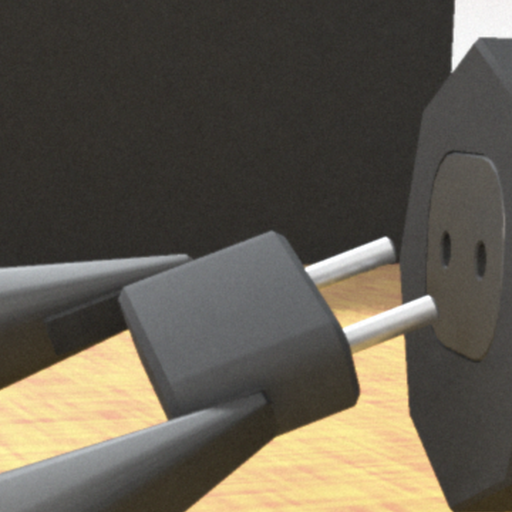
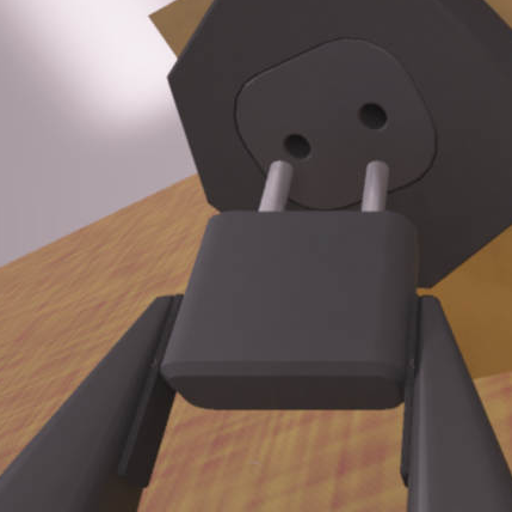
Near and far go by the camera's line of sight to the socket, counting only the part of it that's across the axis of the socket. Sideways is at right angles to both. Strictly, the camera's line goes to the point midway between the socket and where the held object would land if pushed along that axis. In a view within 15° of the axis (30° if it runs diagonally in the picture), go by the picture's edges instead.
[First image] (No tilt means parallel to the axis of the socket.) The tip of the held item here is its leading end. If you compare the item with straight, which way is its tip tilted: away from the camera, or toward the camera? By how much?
Toward the camera, 3 degrees
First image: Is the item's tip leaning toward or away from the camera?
It's leaning toward the camera.
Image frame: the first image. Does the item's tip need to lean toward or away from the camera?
It needs to lean away from the camera.
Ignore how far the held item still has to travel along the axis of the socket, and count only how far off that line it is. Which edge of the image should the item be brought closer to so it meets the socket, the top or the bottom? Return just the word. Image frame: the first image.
top
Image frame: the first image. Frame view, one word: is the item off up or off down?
down
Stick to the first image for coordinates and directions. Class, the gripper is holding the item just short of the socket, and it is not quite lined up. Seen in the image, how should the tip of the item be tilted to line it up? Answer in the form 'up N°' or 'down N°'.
down 21°
